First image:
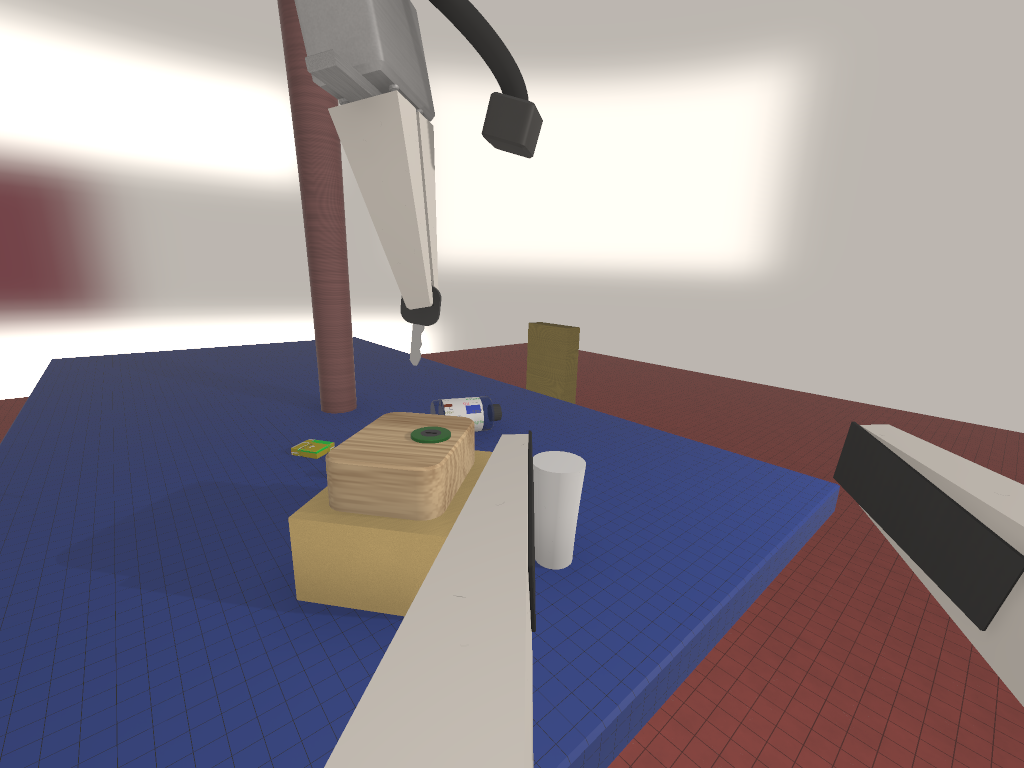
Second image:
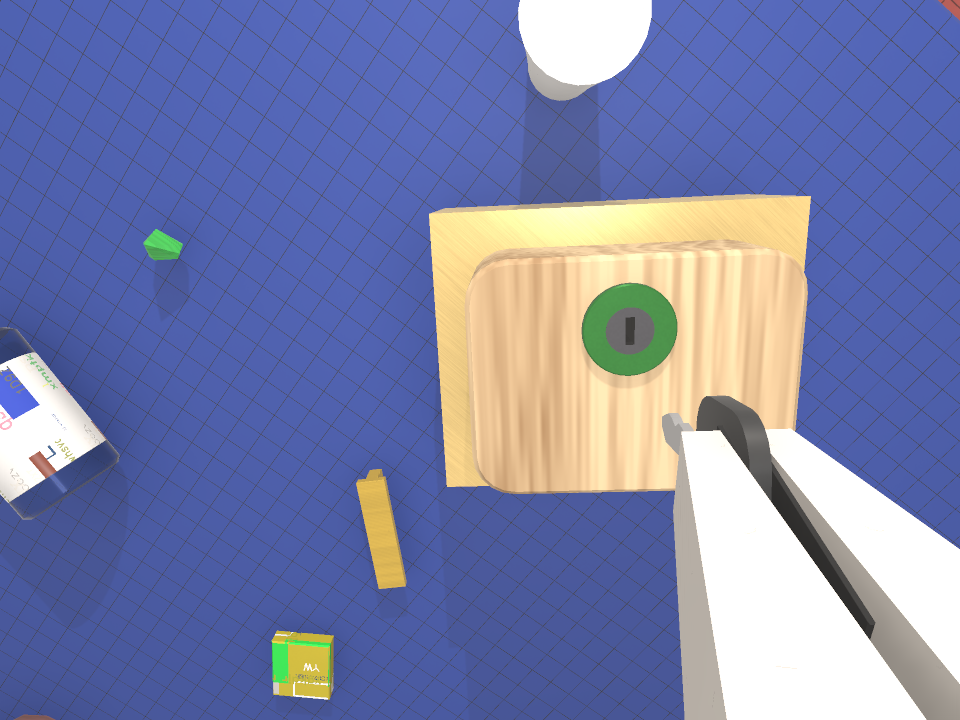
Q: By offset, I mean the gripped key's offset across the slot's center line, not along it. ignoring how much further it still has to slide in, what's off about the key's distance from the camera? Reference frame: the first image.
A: it's too far
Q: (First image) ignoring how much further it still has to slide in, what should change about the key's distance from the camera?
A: make it closer
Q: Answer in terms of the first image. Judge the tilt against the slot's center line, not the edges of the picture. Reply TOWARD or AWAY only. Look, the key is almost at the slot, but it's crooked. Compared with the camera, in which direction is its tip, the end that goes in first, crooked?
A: AWAY
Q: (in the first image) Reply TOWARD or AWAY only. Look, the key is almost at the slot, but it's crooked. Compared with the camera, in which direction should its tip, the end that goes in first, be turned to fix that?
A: TOWARD
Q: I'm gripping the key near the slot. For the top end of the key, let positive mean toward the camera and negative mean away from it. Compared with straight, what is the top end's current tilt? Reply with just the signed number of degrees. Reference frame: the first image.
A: 3
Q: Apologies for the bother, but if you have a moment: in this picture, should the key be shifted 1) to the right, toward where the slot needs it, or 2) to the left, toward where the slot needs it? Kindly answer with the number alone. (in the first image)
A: 1
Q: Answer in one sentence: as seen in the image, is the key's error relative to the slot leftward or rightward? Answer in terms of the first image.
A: Its error is leftward.
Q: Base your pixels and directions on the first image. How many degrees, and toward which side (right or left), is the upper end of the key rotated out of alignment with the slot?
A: 6° to the right
